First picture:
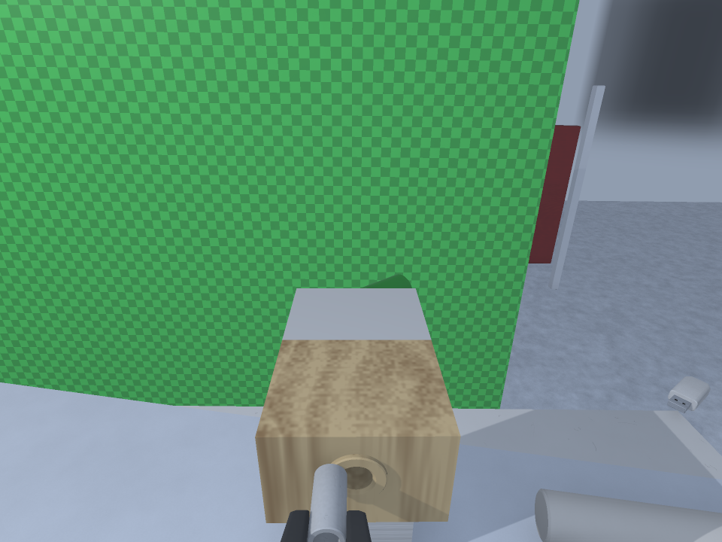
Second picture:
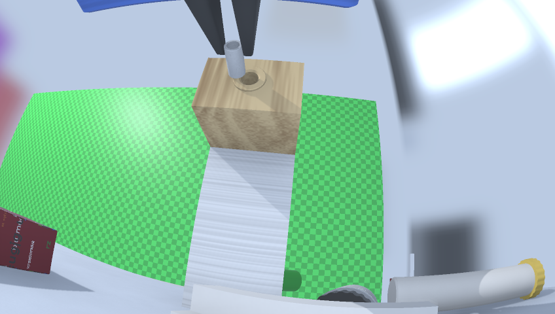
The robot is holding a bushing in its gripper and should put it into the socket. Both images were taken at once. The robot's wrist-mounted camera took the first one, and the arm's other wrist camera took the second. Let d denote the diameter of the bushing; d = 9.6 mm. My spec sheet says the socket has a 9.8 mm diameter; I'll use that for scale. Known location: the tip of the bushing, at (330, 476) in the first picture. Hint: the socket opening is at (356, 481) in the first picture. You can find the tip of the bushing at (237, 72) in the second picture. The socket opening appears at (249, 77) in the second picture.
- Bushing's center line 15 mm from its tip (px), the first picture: (327, 524)
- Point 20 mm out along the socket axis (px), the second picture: (246, 50)
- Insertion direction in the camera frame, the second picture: [0.00, 0.42, 0.91]
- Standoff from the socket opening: 0 mm
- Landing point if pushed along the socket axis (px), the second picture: (237, 73)
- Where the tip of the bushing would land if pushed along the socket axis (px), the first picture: (330, 475)

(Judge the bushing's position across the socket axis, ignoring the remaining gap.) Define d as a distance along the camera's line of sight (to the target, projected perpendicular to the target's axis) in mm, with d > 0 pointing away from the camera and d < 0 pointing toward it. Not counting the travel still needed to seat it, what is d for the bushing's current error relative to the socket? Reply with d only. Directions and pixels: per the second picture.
5

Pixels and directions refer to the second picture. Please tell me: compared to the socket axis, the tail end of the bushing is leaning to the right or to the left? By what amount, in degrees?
Right, 1 deg

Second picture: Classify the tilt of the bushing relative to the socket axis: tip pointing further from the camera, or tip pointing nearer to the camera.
Nearer
